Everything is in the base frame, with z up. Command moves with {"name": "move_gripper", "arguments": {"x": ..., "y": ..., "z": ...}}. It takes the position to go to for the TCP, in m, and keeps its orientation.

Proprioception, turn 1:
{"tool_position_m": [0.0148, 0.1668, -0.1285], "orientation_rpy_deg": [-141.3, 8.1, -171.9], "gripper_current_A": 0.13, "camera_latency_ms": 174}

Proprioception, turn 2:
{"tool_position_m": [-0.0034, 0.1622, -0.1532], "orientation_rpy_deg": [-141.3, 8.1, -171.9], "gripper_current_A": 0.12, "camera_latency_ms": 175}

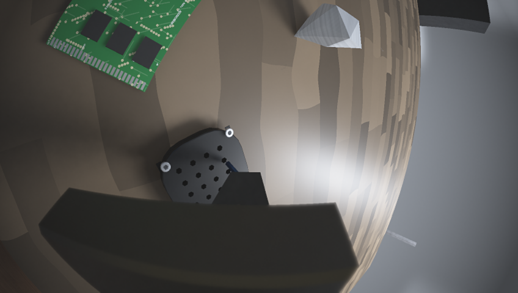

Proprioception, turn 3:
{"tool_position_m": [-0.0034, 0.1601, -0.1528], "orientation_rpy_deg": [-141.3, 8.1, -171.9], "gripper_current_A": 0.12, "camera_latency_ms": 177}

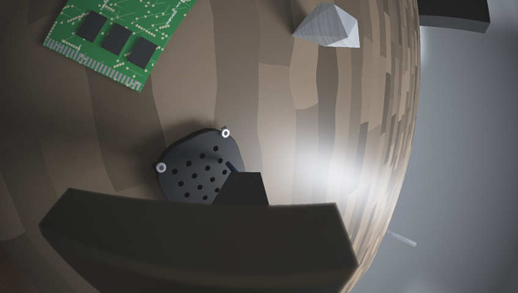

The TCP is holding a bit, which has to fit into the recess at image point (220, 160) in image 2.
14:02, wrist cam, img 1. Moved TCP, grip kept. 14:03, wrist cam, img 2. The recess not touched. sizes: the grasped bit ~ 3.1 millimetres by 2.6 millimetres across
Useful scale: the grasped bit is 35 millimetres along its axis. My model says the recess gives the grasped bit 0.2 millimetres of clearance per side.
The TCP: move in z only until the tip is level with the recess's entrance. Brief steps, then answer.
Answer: Now at [-0.0034, 0.1601, -0.1528]
Move by [0.0000, 0.0000, -0.0027]
x: -0.0034 + 0.0000 = -0.0034
y: 0.1601 + 0.0000 = 0.1601
z: -0.1528 - 0.0027 = -0.1555
Final answer: {"name": "move_gripper", "arguments": {"x": -0.0034, "y": 0.1601, "z": -0.1555}}

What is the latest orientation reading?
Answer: [-141.3, 8.1, -171.9]

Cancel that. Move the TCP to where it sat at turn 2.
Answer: {"name": "move_gripper", "arguments": {"x": -0.0034, "y": 0.1622, "z": -0.1532}}
